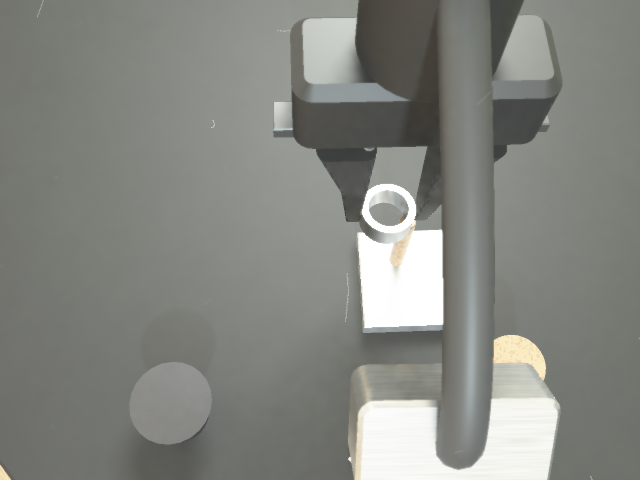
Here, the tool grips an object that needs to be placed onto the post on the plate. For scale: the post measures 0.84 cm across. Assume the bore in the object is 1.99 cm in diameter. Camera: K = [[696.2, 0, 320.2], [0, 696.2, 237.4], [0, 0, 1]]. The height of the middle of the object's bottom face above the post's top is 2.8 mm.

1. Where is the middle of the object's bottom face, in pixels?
(384, 220)

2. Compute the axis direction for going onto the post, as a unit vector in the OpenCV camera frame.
[-0.02, 0.42, 0.91]

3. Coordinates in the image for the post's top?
(407, 221)

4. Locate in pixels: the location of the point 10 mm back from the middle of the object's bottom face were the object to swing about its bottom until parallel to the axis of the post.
(387, 211)

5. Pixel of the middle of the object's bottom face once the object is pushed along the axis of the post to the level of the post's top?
(384, 222)

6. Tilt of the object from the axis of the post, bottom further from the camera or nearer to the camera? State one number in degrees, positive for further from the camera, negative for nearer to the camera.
-1

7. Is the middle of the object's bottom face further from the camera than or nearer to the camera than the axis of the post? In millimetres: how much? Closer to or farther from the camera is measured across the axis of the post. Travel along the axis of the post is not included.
4.0 mm nearer

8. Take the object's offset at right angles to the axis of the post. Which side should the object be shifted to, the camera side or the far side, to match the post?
The far side, 4.0 mm.

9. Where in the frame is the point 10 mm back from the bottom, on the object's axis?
(387, 211)

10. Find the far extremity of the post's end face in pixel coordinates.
(409, 215)

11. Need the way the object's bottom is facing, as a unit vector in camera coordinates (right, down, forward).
[-0.05, 0.42, 0.91]

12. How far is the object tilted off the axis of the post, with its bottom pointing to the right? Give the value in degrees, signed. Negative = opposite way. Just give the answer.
-2

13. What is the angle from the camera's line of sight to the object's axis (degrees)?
27
